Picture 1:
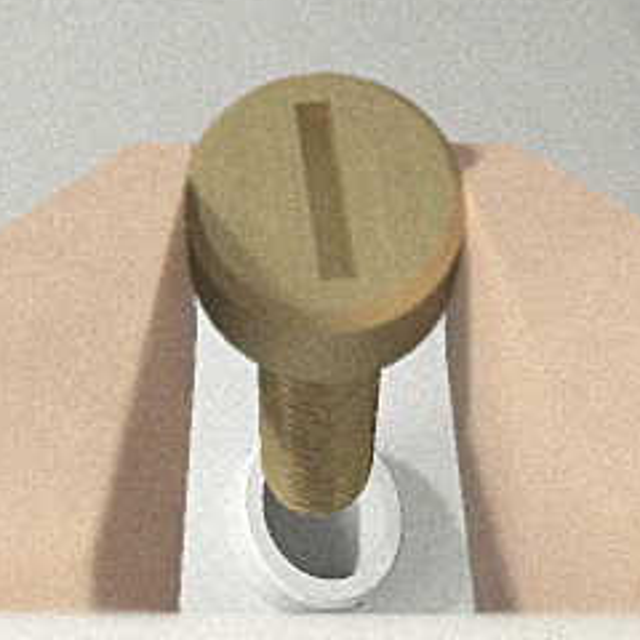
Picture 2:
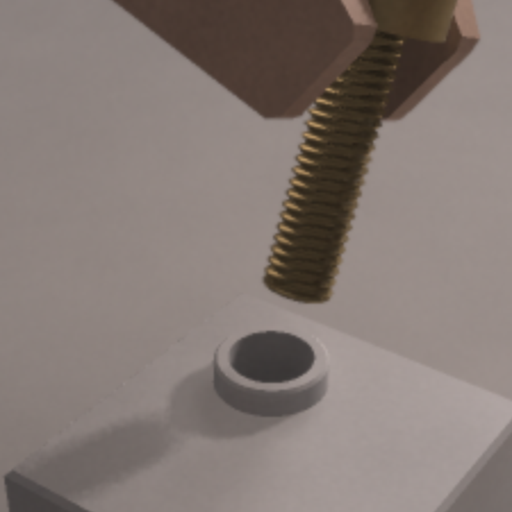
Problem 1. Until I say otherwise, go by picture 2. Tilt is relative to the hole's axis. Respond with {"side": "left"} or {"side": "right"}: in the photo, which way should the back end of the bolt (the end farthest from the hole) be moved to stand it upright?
{"side": "left"}
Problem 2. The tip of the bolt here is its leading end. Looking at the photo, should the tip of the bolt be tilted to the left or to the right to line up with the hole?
To the right.
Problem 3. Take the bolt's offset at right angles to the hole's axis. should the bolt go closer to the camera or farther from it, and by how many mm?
closer to the camera, 2.2 mm
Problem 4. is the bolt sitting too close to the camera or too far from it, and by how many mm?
too far from the camera, 2.2 mm
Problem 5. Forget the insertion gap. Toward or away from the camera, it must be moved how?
Toward the camera
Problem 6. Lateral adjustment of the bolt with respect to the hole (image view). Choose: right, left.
Left
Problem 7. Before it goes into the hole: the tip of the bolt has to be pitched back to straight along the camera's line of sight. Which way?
Away from the lens
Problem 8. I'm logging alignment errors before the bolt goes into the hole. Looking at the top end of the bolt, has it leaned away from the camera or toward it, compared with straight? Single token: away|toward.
away
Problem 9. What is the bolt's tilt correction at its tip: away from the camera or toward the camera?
The tip needs 14° away from the camera.
